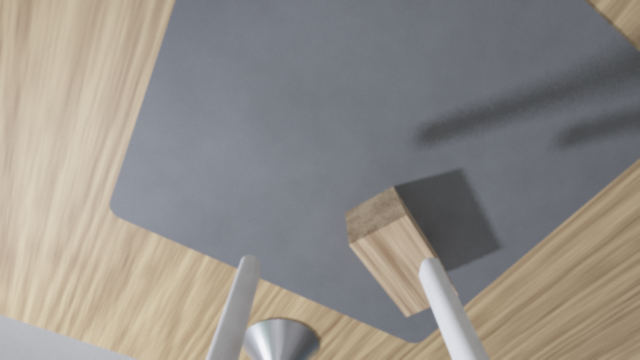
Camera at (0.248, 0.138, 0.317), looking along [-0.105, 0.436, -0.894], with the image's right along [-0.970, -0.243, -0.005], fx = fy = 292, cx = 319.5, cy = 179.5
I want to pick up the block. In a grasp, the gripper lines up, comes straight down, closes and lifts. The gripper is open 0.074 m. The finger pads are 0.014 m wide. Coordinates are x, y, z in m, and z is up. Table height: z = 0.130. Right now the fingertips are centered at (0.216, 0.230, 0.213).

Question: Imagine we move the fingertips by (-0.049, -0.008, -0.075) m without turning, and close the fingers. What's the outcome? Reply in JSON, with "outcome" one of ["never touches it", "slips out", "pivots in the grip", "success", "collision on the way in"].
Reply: {"outcome": "slips out"}

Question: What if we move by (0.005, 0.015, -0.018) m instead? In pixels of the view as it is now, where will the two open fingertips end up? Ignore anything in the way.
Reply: (253, 259) and (389, 260)

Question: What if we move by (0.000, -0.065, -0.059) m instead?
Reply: (298, 101) and (432, 103)

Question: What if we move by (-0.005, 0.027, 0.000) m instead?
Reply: (262, 305) and (407, 307)

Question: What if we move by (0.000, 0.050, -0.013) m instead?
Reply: (251, 311) and (378, 313)
